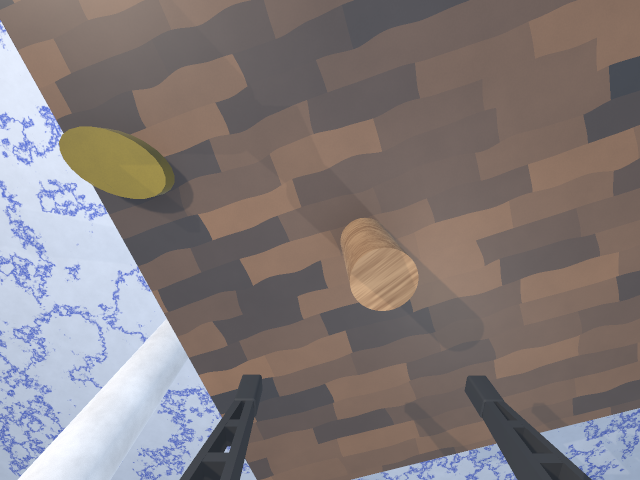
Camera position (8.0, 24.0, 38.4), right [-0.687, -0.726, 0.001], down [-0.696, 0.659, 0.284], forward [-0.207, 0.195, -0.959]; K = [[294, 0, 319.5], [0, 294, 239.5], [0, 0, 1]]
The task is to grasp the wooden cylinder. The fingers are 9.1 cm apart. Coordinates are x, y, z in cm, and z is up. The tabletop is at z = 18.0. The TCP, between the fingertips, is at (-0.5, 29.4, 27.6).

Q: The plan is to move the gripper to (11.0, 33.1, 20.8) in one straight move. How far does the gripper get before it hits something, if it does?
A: About 5.7 cm

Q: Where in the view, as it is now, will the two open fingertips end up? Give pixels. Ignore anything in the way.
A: (104, 221) and (253, 222)

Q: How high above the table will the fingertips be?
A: 2.8 cm

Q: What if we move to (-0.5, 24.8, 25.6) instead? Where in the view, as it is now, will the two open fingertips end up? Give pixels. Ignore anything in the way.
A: (334, 297) and (522, 298)
